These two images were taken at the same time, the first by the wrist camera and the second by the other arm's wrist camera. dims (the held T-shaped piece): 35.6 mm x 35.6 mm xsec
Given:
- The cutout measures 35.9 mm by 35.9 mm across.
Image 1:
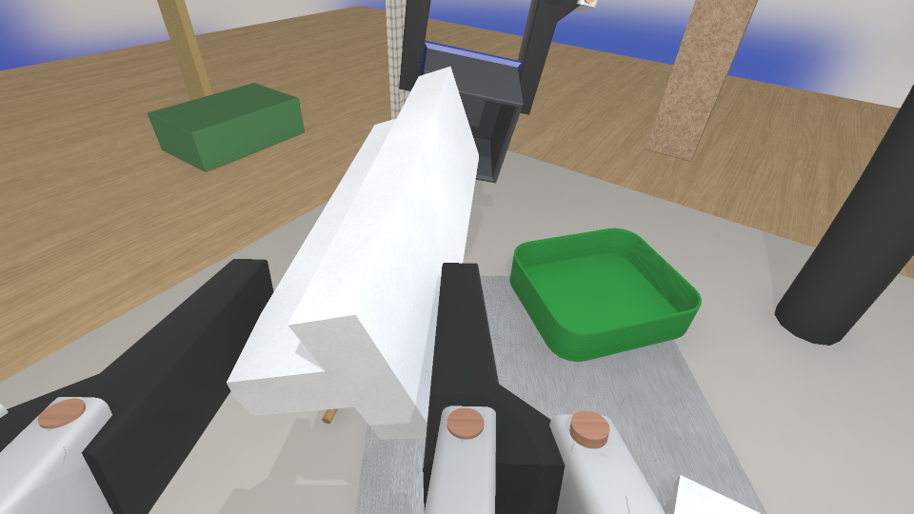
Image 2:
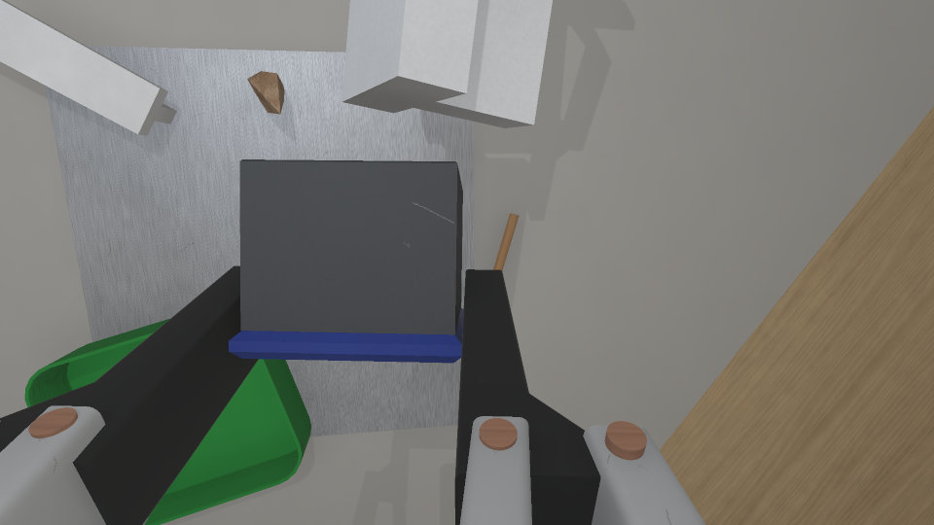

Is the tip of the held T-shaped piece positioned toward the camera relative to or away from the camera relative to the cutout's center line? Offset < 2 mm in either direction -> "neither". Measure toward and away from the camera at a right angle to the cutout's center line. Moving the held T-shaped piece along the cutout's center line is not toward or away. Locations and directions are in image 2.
toward

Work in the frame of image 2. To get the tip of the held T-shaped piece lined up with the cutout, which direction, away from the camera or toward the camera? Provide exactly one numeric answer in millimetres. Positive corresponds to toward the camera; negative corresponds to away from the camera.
-12

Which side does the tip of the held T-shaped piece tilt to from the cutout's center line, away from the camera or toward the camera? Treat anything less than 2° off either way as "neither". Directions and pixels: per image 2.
away

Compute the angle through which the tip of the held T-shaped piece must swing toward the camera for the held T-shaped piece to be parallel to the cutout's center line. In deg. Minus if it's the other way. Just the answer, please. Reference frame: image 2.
+7

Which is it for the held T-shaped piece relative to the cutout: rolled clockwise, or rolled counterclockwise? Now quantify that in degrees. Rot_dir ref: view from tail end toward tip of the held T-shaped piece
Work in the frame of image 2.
30° counterclockwise

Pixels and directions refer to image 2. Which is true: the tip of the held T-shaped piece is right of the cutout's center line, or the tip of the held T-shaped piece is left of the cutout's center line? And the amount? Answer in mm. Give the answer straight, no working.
16 mm right
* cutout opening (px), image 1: (462, 138)
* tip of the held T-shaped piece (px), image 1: (421, 126)
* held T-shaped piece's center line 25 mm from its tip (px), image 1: (409, 156)
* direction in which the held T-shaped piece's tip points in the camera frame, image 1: [0.12, -0.65, 0.75]
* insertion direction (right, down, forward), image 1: [0.02, -0.75, 0.66]
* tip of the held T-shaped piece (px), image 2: (449, 110)
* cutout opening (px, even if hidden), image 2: (372, 177)
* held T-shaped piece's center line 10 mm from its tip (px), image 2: (455, 59)
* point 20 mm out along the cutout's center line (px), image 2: (373, 89)
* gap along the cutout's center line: 12 mm
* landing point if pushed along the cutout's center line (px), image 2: (448, 170)
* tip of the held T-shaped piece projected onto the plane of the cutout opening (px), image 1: (424, 109)
